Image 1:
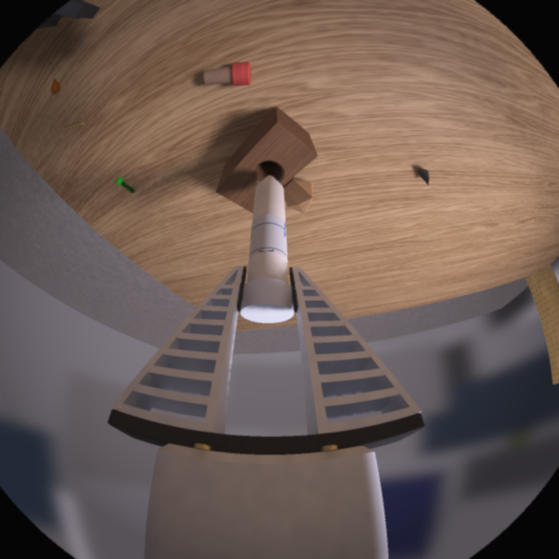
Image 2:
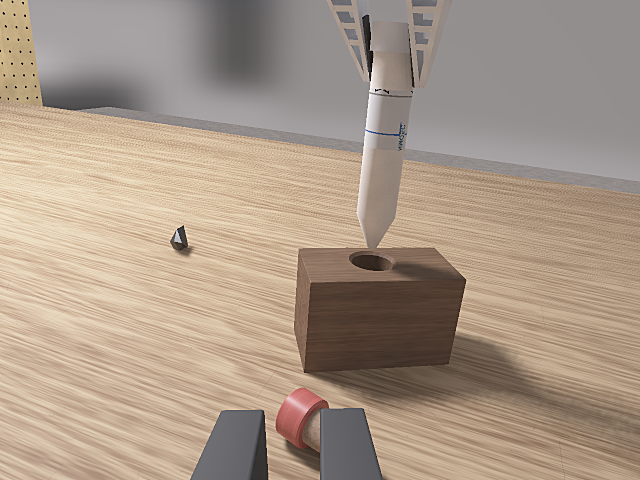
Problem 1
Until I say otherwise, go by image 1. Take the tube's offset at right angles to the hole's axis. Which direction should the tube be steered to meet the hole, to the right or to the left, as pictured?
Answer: It should be steered to the left.
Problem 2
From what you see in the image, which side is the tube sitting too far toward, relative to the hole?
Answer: The right
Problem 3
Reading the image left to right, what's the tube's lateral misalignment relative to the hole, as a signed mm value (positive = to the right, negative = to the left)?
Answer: +1.3 mm
